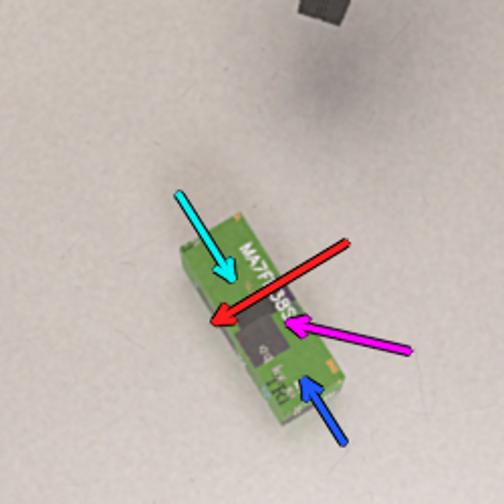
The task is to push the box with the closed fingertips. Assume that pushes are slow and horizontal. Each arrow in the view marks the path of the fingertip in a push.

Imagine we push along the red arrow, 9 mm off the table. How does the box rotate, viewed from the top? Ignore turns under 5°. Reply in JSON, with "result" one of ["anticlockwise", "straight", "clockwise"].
{"result": "anticlockwise"}

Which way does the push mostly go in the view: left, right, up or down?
left

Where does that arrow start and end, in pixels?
From [346, 243] to [215, 321]
